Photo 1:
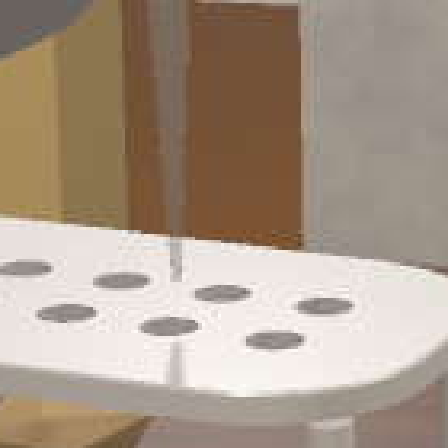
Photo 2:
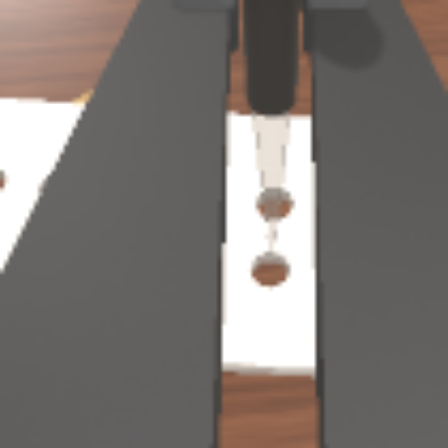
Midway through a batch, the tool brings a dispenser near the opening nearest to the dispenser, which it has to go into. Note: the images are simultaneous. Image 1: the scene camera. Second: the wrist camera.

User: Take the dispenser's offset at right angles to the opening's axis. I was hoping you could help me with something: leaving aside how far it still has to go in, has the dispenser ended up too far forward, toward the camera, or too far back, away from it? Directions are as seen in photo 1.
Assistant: back
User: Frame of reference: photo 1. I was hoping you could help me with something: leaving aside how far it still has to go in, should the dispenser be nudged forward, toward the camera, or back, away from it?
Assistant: forward
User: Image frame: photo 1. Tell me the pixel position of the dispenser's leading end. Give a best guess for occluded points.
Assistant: (176,280)
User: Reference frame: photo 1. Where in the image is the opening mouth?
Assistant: (169,326)
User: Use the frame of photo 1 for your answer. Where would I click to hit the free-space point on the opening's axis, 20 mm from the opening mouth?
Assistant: (164,154)
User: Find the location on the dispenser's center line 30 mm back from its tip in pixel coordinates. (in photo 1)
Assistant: (168,18)
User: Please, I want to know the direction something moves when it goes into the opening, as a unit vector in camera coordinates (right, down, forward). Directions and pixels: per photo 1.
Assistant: [-0.01, 0.96, 0.27]
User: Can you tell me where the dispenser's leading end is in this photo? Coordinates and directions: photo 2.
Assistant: (272,248)
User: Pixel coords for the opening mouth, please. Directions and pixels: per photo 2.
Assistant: (270,269)
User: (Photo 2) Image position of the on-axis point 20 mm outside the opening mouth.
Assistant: (270,213)
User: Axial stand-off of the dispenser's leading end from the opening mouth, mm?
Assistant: 5.0 mm
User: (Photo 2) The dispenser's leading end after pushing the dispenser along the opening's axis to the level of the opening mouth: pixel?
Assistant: (272,261)
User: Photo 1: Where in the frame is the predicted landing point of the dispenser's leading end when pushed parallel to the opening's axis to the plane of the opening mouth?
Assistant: (177,322)
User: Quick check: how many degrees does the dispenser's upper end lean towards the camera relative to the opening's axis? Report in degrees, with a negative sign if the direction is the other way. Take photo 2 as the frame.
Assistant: 0
